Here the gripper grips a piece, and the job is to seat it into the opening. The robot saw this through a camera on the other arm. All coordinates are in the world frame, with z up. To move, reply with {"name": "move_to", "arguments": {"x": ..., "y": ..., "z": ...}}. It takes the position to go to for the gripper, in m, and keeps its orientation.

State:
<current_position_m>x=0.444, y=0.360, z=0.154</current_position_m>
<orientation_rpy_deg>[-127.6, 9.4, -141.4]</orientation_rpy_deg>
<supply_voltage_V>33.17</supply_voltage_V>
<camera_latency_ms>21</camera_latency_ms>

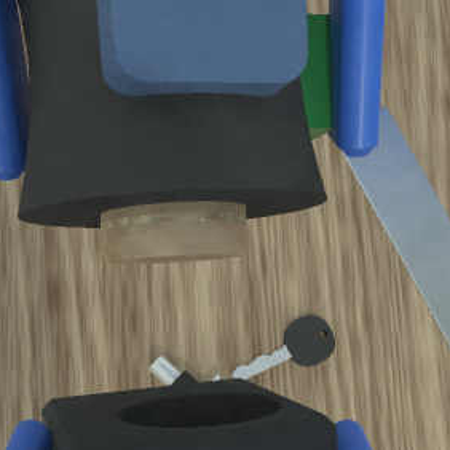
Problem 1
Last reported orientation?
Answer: [-127.6, 9.4, -141.4]

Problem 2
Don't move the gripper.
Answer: {"name": "move_to", "arguments": {"x": 0.444, "y": 0.360, "z": 0.154}}
